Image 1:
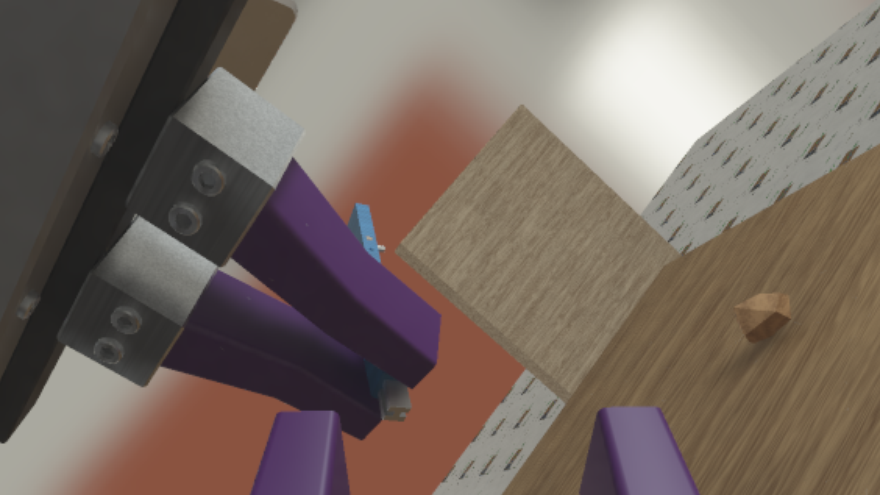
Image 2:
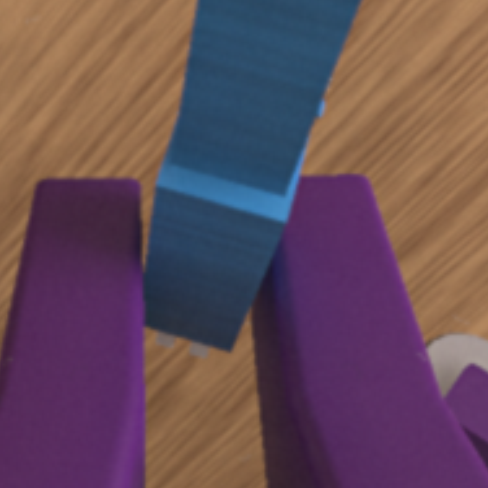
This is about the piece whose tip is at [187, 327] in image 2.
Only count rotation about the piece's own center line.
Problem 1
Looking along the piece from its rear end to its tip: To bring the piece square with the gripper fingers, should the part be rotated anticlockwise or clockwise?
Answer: Anticlockwise
